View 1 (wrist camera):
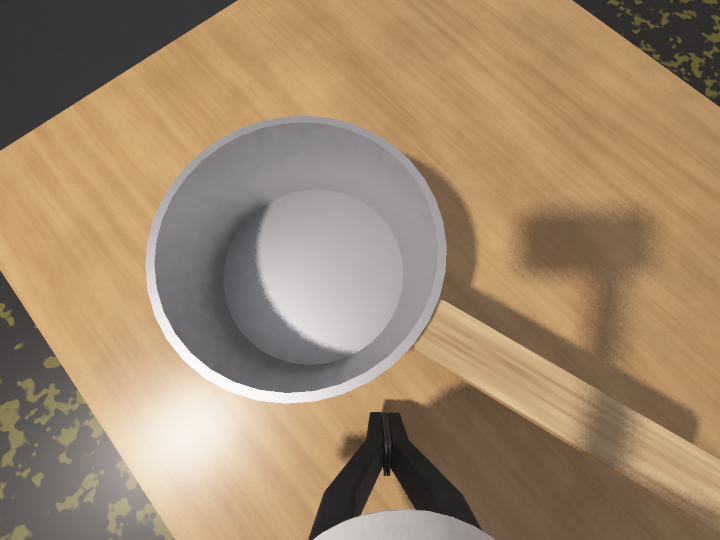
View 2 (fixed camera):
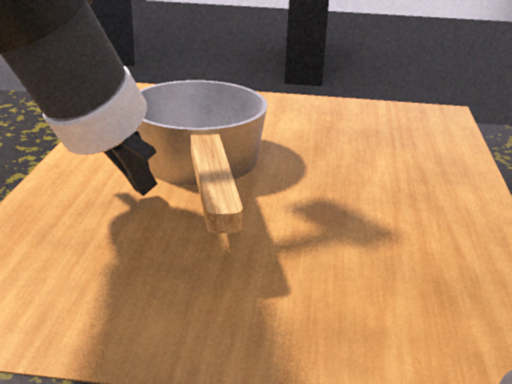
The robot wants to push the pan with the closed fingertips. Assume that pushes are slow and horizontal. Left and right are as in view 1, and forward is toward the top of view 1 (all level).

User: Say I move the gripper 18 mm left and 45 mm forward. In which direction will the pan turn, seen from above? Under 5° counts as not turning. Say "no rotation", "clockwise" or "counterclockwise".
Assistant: no rotation
